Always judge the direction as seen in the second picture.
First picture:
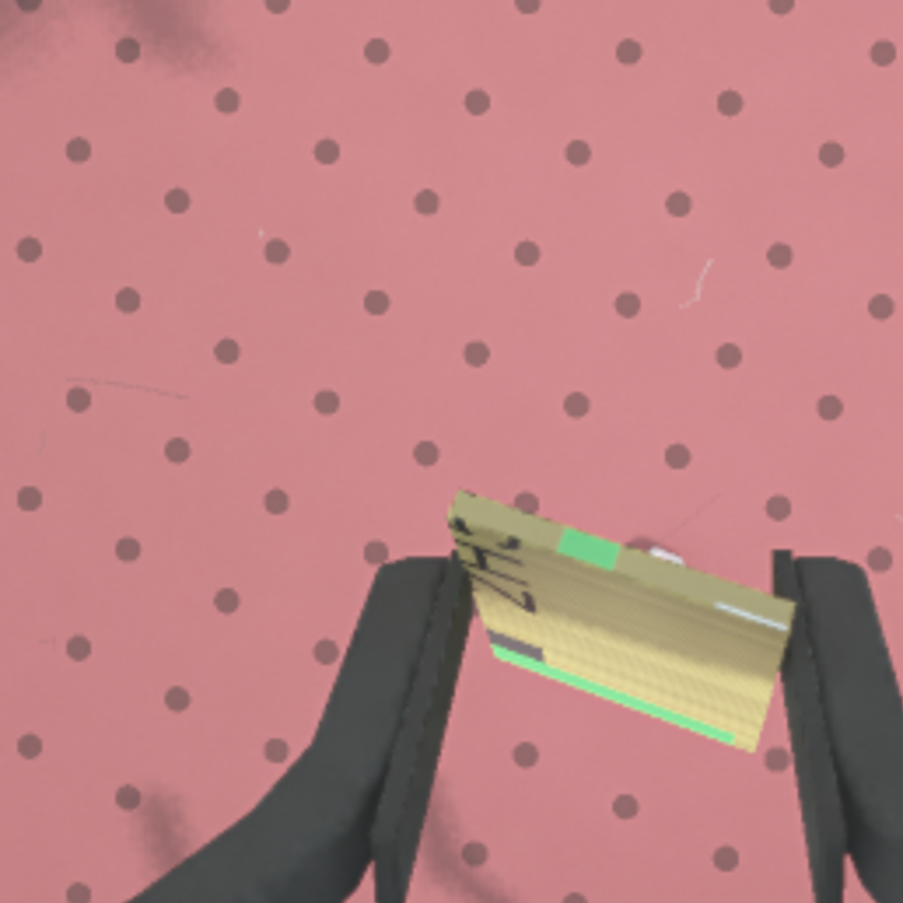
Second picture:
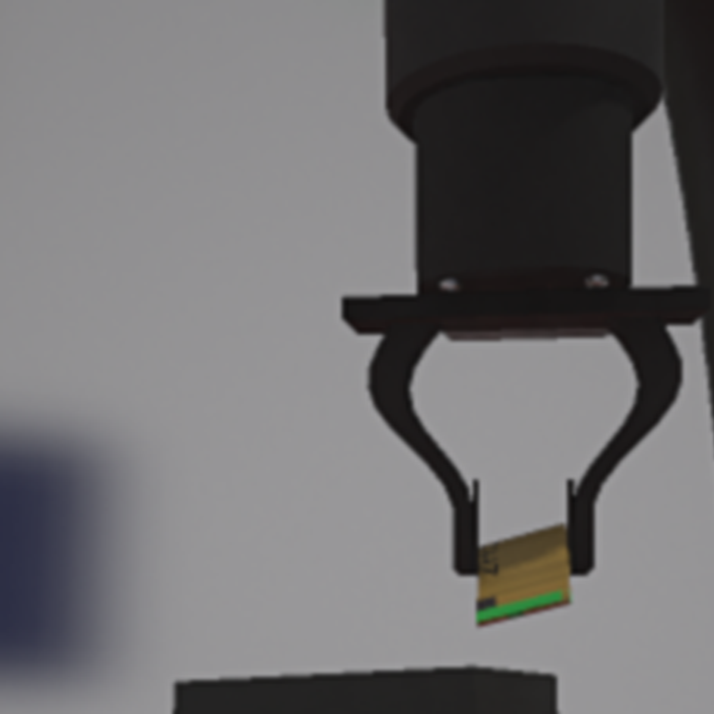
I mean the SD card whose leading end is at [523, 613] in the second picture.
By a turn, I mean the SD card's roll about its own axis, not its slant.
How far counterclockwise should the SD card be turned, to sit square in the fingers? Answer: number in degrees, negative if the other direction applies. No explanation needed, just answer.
-18
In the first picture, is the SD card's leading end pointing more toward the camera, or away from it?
Away
